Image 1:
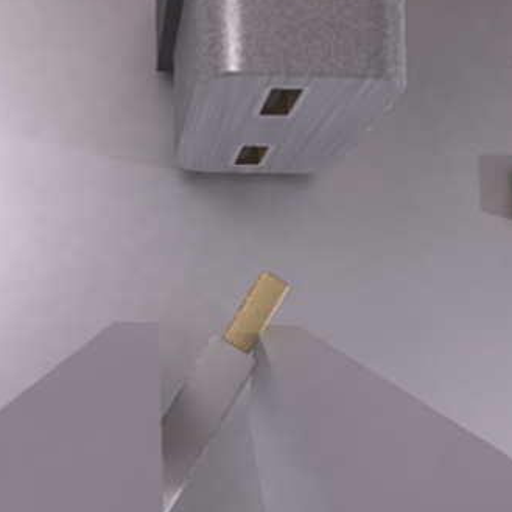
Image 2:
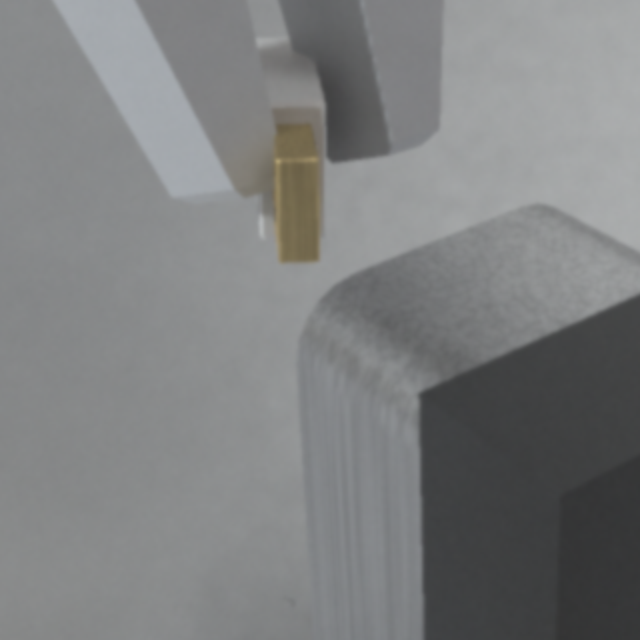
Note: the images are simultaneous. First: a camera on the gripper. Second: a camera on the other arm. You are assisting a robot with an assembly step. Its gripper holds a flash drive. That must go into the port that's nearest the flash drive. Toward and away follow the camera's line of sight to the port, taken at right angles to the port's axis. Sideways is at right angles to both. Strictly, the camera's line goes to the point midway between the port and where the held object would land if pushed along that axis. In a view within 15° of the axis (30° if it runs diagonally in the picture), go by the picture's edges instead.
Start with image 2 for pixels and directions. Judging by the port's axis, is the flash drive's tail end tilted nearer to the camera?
No

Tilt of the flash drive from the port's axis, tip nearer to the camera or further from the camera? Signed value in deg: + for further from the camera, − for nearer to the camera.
-27.1
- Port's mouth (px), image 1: (280, 102)
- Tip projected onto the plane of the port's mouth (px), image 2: (468, 322)
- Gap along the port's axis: 28.1 mm
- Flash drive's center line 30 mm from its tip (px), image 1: (173, 449)

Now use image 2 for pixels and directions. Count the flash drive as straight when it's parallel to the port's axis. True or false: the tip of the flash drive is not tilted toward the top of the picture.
True

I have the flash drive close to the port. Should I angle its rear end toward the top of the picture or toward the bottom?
Bottom
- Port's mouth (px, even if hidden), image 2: (456, 333)
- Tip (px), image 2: (298, 212)
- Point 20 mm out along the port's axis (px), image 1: (281, 229)
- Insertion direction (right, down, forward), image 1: [-0.01, -1.00, 0.07]
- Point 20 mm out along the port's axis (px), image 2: (331, 251)
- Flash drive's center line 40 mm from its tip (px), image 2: (281, 98)
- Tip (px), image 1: (273, 280)
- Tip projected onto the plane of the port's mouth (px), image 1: (271, 100)

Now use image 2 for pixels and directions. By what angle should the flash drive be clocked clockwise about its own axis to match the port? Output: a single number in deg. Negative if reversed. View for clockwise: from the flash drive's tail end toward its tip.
4.4

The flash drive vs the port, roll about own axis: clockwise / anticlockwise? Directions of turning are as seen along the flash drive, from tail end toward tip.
Anticlockwise
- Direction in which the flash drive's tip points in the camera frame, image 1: [0.51, -0.86, 0.00]
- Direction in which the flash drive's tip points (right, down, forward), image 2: [0.02, 0.37, -0.93]
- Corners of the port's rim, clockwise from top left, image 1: (271, 87), (304, 88), (287, 115), (258, 115)
